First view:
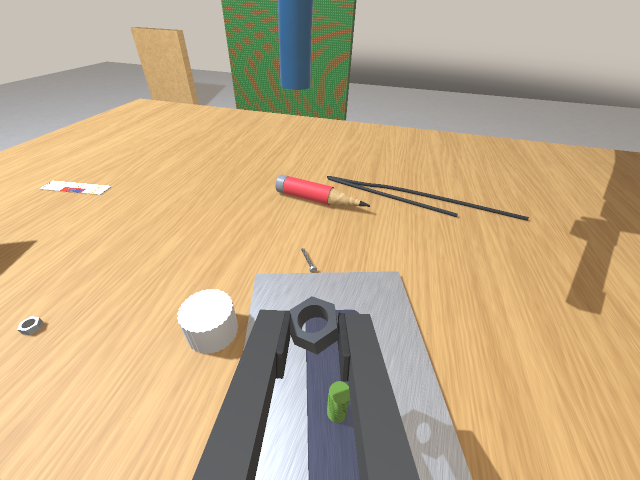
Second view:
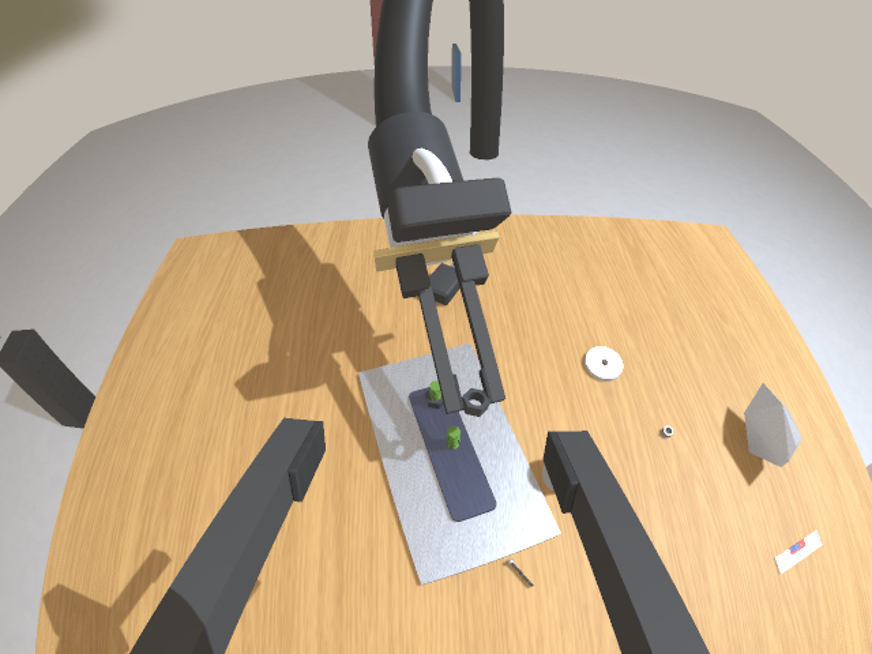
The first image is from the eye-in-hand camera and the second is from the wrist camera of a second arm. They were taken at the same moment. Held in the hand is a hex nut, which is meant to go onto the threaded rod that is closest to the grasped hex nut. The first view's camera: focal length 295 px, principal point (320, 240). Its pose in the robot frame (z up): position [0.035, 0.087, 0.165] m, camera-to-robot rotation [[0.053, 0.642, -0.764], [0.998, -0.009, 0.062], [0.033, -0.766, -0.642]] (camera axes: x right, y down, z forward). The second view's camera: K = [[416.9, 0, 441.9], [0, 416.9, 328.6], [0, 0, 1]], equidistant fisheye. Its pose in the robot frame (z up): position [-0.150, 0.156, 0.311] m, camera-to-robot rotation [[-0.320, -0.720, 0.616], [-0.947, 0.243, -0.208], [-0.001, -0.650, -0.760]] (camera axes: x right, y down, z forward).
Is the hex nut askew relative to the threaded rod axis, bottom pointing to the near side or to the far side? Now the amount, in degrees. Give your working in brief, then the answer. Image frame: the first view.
Bottom at (316, 330)
10 mm back along its center line: (312, 316)
If it were straight, that would be at (316, 314)
The difference has a component of 2.3 px to the near side
At about 2.44 px/mm, that's 2.3 / 2.44 = 0.9 mm
Its top leans asin(0.9 / 10) = 5° that way, so its bottom points to the far side
=> far side, 5 deg
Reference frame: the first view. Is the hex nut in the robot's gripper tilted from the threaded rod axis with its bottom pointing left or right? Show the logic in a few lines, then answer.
Bottom at (316, 330)
10 mm back along its center line: (312, 316)
If it were straight, that would be at (316, 314)
The difference has a component of 4.3 px left
At about 2.9 px/mm, that's 4.3 / 2.9 = 1.5 mm
Its top leans asin(1.5 / 10) = 9° that way, so its bottom points right
=> right
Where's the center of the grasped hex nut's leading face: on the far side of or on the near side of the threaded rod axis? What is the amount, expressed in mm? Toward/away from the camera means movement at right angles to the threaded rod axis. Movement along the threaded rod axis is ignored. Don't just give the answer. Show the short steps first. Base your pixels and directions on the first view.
The first view: bottom at (316, 330), threaded rod at (340, 391)
The second view: bottom at (474, 406), threaded rod at (453, 431)
Let g be the gap along the axis, d the offset away from the first view's camera, and s the offset to the right in the first view
s ≈ -12.2 mm
In the first view it looks 17.6 mm out along the axis: 0.4 g + 0.91 d + 0.1 s = 17.6
In the second view it looks 17.2 mm out along the axis: 0.45 g - 0.88 d - 0.18 s = 17.2
Solving: g = 39.7 mm, d = 3.2 mm
=> far side, 3.2 mm
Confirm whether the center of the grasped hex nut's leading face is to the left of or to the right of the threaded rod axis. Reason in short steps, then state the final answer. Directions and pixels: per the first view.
Bottom at (316, 330), threaded rod at (340, 391)
Gap along the axis ≈ 39.8 mm
Pushed straight on, it lands at (313, 380)
Its miss has a component of 27.3 px left
Scale that way ≈ 2.24 px/mm
Offset = 27.3 / 2.24 = 12.2 mm
=> left
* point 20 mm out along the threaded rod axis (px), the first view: (344, 369)
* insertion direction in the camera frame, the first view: [-0.03, 0.77, 0.64]
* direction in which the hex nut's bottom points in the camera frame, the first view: [0.13, 0.71, 0.69]
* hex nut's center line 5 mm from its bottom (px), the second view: (475, 401)
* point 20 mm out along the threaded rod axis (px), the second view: (454, 418)
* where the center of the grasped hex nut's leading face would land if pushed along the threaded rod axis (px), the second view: (470, 432)
